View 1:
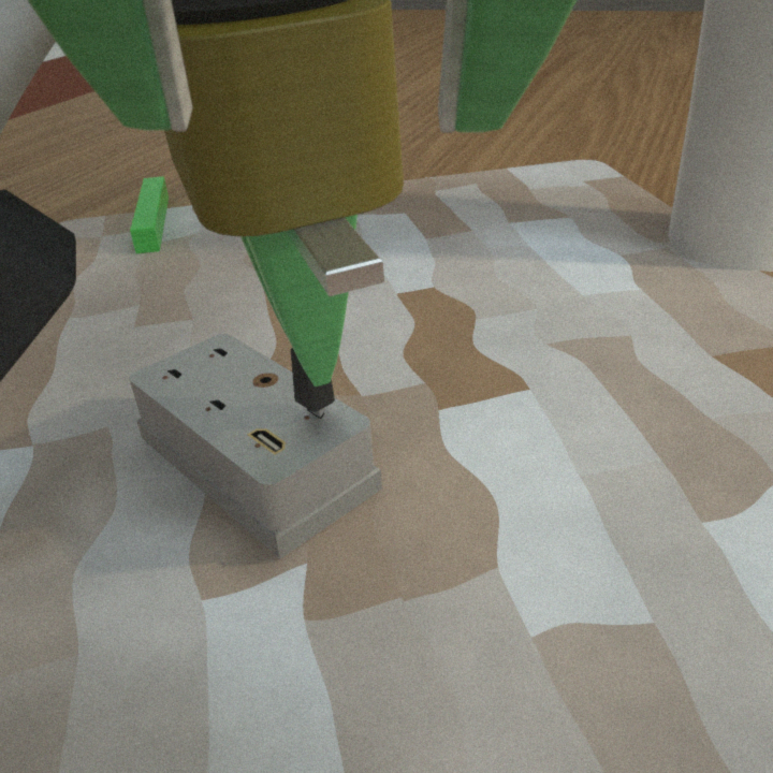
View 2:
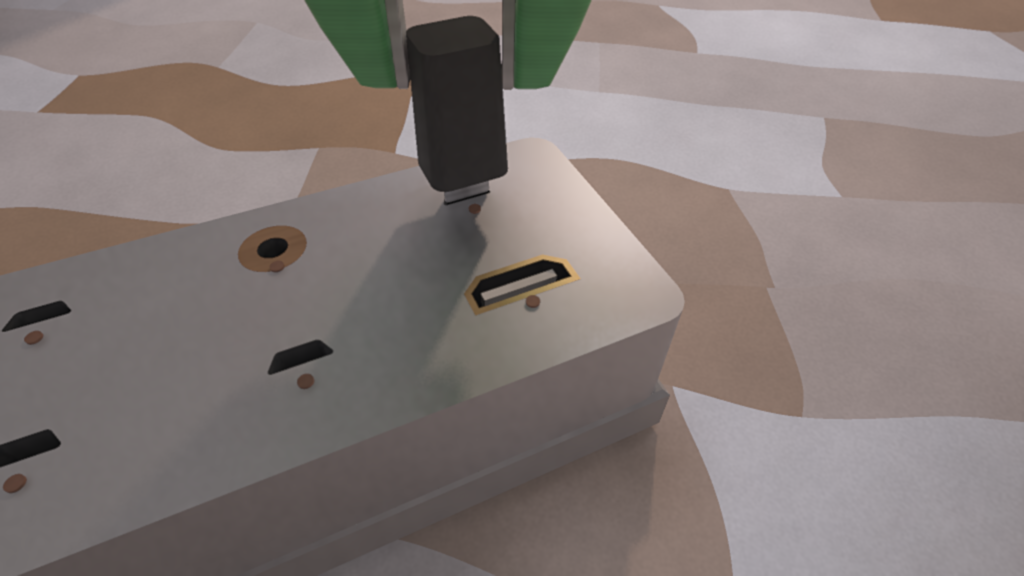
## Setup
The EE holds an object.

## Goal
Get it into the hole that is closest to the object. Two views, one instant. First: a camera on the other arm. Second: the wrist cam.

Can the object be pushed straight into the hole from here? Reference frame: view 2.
Yes. It's lined up and straight, so slide it straight in.
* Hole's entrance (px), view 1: [316, 412]
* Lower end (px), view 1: [316, 411]
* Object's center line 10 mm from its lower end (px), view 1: [313, 388]
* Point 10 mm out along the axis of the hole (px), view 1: [313, 389]
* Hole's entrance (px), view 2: [464, 193]
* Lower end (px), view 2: [464, 192]
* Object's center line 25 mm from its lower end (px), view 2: [452, 40]
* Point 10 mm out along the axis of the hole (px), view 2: [460, 141]
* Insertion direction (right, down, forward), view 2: [0.00, 0.66, 0.75]
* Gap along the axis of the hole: 0 mm
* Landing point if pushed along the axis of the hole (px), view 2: [465, 194]
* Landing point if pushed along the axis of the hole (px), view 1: [316, 412]
